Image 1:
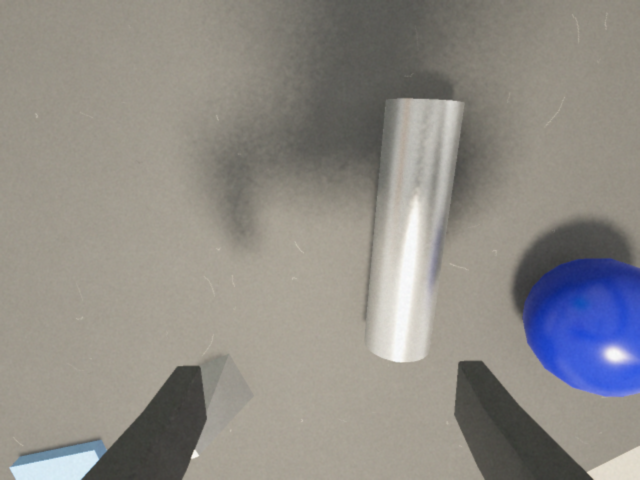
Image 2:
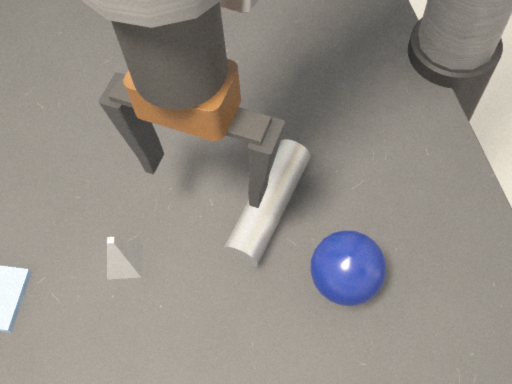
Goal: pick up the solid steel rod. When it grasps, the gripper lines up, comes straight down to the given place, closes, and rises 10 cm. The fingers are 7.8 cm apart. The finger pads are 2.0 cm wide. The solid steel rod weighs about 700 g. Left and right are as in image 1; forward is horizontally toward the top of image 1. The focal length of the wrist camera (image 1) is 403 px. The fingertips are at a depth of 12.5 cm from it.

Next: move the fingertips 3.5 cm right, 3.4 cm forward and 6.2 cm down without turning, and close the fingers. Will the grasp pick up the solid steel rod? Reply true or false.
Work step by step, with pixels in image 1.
Open fingertips: (318, 235) and (499, 230)
Their height above the table: 2.5 cm
Way in: clear.
The fingers overlap it by 0.7 cm from their tips.
They meet a corner or a slope.
That's too steep for friction to hold.
Answer: false

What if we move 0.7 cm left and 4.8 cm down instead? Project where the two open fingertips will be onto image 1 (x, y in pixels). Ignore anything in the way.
(218, 320) and (402, 317)

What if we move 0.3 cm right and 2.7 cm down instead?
(231, 347) and (440, 343)

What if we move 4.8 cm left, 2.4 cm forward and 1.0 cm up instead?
(9, 340) and (296, 334)

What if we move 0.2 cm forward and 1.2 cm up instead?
(191, 414) and (469, 410)

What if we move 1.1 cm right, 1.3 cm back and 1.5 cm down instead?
(250, 399) and (471, 395)

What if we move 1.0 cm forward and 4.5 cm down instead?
(233, 301) and (423, 297)

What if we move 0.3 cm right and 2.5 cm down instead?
(229, 350) and (441, 346)
